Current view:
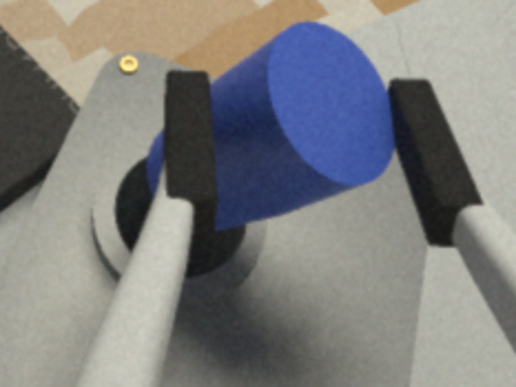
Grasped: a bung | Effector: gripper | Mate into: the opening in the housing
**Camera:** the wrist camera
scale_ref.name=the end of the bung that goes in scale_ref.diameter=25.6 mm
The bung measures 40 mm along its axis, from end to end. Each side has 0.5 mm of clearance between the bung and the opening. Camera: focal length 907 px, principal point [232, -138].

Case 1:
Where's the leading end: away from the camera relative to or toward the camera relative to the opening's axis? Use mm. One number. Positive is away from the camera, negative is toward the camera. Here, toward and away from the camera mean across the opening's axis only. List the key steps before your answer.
Leading end at [193, 176], opening at [181, 209]
Gap along the axis ≈ 13.2 mm
Pushed straight in, it lands at [182, 209]
Its miss has a component of 0.2 px away from the camera
Scale that way ≈ 4.8 px/mm
Offset = 0.2 / 4.8 = 0.0 mm
=> 0.0
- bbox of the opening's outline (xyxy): [114, 148, 247, 277]
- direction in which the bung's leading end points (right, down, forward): [-0.60, 0.52, 0.61]
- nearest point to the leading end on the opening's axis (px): [192, 176]
